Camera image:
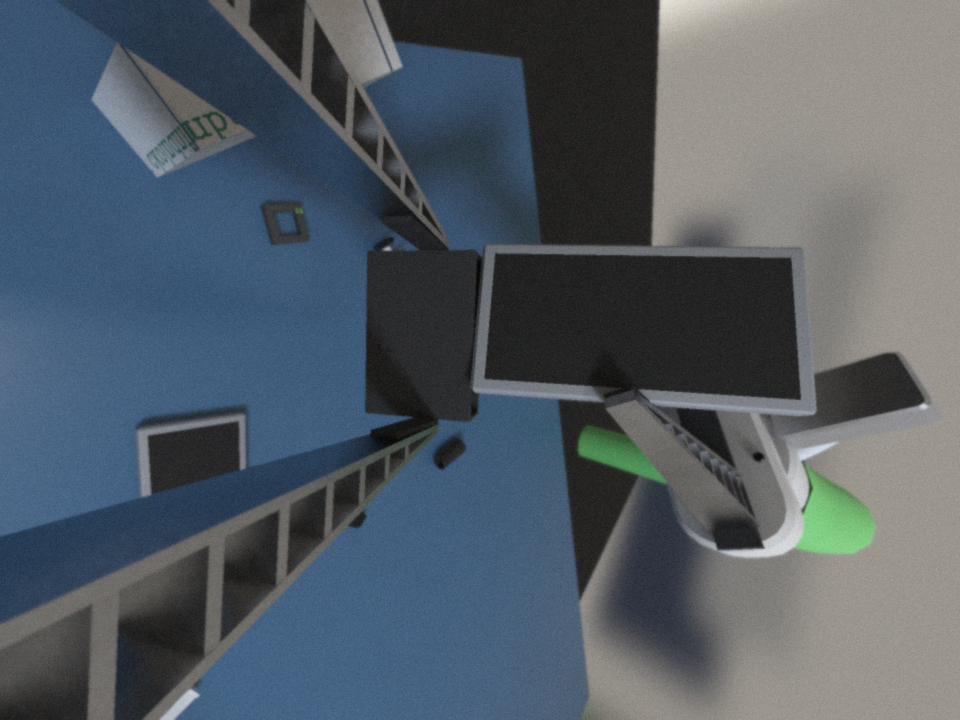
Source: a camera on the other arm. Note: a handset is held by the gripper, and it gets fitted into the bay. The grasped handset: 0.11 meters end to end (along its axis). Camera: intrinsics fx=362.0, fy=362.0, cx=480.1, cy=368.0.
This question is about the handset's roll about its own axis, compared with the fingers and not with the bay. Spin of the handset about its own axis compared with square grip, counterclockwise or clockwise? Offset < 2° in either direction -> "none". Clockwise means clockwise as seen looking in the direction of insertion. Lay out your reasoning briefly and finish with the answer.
Across its tip, its midline runs from [471, 388] to [483, 251]
Square in the fingers, that would run from [467, 379] to [486, 267]
So it's rolled about 21° counterclockwise
=> counterclockwise

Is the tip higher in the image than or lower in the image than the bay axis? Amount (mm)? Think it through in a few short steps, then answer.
Tip at [477, 317], bay at [477, 337]
Gap along the axis ≈ 0.5 mm
Pushed straight in, it lands at [476, 317]
Its miss has a component of 20.4 px up in the image
Scale that way ≈ 2.63 px/mm
Offset = 20.4 / 2.63 = 7.8 mm
=> 7.8 mm higher

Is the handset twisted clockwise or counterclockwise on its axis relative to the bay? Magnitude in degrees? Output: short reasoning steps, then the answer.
Across its tip, its midline runs from [471, 388] to [483, 251]
Matched to the bay, that would run from [474, 388] to [481, 244]
So it's rolled about 15° clockwise
=> 15° clockwise

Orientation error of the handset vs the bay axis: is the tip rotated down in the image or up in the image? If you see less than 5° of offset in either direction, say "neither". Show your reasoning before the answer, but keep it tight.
Tip at [477, 317]
50 mm back along its center line: [615, 323]
If it were straight, that would be at [617, 321]
The difference has a component of 1.5 px down in the image
At about 2.85 px/mm, that's 1.5 / 2.85 = 0.5 mm
Its back end leans asin(0.5 / 50) = 1° that way, so its tip points up in the image
=> neither

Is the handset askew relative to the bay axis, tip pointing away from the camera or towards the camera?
towards

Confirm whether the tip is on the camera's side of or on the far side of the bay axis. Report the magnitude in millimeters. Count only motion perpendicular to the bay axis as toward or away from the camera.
2.4 mm to the camera's side

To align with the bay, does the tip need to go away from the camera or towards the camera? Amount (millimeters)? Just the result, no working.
2.4 mm away

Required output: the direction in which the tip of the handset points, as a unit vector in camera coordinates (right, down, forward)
[-0.99, -0.06, 0.14]

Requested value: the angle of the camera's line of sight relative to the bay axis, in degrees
78

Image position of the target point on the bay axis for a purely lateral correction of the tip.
[478, 337]
